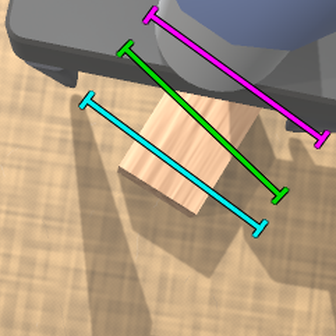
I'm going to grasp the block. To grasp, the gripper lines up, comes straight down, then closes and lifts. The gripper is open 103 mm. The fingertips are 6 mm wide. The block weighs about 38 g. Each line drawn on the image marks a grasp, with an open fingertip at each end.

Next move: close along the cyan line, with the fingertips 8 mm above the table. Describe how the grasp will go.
It's held firmly, and lifts cleanly.
